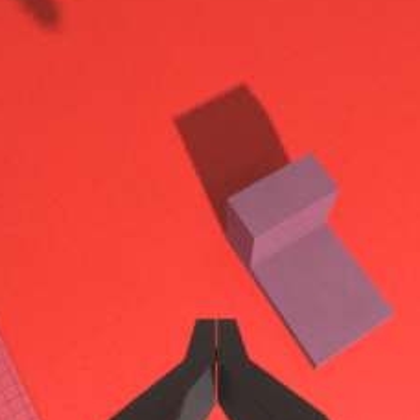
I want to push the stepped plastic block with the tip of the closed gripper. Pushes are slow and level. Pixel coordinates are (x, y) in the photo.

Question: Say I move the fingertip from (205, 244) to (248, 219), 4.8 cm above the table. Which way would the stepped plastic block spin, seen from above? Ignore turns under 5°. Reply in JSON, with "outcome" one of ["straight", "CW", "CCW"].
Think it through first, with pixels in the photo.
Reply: In the photo, it goes mostly right.
The center of mass is at (292, 241). Projected to the push's height, it's at (298, 222).
The push's line passes above the center of mass.
Pushing right, above the center of mass, turns it clockwise.
Answer: {"outcome": "CW"}
